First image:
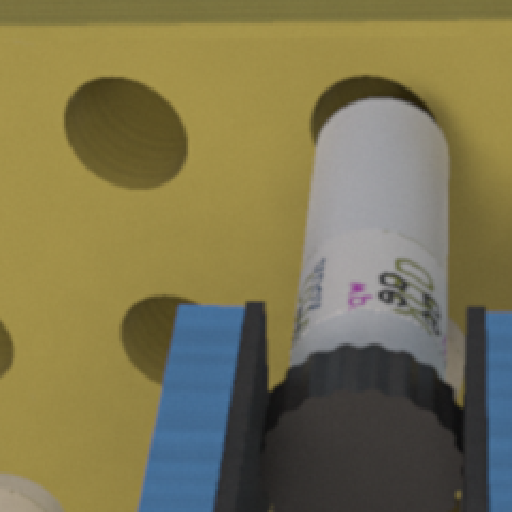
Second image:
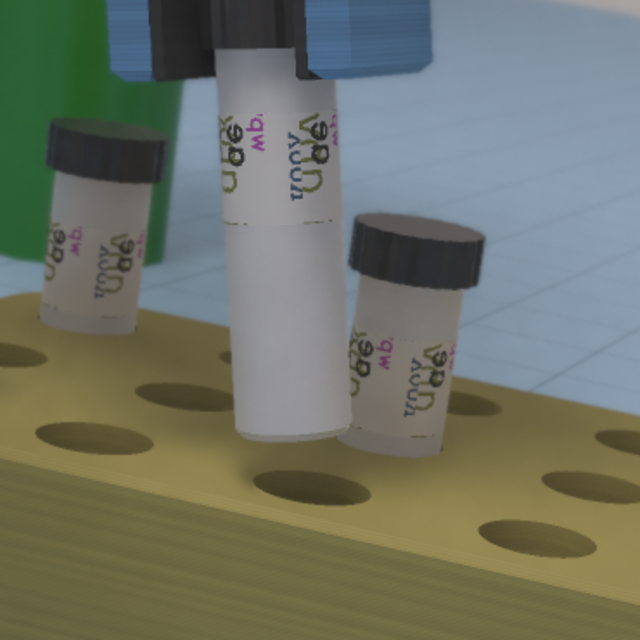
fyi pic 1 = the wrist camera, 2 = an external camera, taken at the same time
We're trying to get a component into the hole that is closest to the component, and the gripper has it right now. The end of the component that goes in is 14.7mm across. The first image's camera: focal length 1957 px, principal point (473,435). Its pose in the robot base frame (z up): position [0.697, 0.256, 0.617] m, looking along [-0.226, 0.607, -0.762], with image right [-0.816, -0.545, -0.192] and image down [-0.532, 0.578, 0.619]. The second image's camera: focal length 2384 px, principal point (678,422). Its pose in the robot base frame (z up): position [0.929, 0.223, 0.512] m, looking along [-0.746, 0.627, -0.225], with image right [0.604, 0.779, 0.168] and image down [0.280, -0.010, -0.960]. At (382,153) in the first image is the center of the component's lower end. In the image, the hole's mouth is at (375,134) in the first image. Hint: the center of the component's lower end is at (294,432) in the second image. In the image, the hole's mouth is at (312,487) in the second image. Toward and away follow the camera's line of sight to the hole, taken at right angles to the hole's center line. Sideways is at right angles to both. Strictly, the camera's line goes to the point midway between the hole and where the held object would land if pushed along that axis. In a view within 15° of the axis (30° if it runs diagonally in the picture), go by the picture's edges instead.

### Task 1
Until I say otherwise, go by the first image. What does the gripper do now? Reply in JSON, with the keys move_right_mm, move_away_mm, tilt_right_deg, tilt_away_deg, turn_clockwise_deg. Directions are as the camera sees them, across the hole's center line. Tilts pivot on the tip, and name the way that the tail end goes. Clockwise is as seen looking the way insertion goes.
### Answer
{"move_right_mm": -1.6, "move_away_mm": 2.9, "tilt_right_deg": -10, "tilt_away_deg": 5, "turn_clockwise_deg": 0}
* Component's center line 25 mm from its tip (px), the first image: (374,279)
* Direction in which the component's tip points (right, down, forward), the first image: [0.00, -0.62, 0.78]
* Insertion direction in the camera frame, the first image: [0.19, -0.62, 0.76]
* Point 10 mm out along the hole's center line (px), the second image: (322,413)
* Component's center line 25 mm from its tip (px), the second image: (284,237)
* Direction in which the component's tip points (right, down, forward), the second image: [0.02, 0.98, 0.18]
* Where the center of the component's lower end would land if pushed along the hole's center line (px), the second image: (286,485)
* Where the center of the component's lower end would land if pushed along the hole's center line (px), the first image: (396,121)
